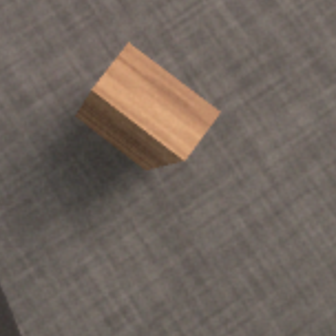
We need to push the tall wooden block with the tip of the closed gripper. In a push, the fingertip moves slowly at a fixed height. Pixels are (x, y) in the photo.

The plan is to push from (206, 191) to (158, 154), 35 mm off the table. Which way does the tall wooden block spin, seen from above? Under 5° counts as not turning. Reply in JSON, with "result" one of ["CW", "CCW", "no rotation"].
{"result": "CW"}
